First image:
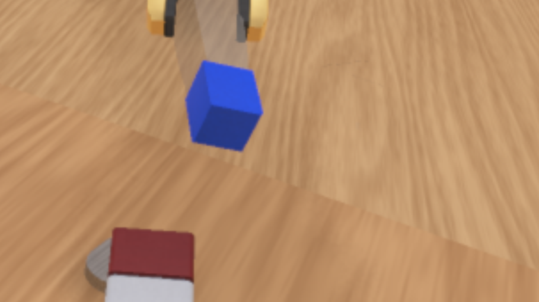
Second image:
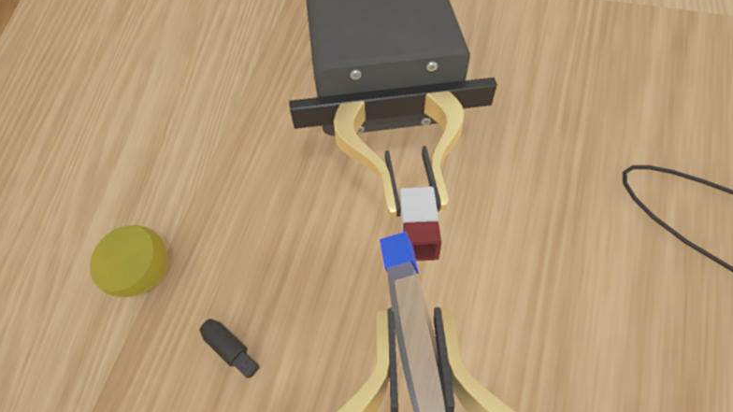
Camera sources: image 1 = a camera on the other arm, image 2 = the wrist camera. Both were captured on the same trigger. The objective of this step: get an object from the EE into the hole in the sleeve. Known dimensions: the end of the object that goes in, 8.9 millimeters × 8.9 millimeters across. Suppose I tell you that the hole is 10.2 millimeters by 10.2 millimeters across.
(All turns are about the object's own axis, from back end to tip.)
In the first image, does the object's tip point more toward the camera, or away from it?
Toward

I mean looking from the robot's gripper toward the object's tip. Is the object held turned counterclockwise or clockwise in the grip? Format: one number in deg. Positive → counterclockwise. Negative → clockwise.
16.0

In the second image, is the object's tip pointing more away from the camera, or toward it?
Away

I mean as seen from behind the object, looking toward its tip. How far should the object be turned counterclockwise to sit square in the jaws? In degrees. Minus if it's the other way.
-16.0

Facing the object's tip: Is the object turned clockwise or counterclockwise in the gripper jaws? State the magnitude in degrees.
Clockwise, 16.0°

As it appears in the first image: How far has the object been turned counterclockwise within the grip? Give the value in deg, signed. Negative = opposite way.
-16.0
